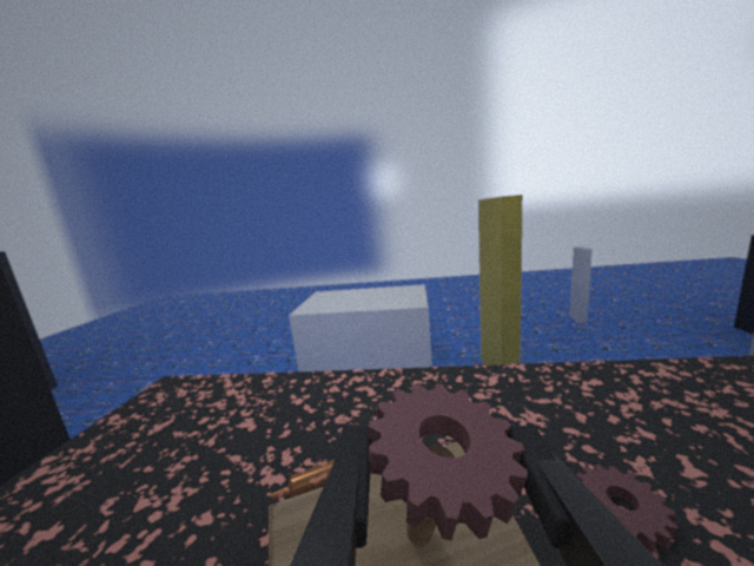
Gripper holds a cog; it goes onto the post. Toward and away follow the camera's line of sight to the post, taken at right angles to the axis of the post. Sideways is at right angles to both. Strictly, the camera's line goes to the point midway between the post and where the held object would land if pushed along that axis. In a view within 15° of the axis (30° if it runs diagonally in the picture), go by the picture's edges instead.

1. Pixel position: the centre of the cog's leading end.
[440, 454]

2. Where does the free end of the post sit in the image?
[439, 463]

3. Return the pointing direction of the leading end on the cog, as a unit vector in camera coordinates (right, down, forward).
[-0.07, 0.94, 0.34]

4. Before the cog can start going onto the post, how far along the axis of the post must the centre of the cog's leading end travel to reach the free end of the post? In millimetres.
7 mm

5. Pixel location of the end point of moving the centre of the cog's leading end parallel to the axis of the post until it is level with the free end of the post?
[437, 464]

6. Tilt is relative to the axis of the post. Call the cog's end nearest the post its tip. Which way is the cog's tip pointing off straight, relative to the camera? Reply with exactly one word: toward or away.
toward

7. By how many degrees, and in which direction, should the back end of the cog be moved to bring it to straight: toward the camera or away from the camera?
15.1°, toward the camera

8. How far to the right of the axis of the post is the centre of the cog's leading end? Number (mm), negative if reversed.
0

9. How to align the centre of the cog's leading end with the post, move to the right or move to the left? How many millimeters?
0 mm
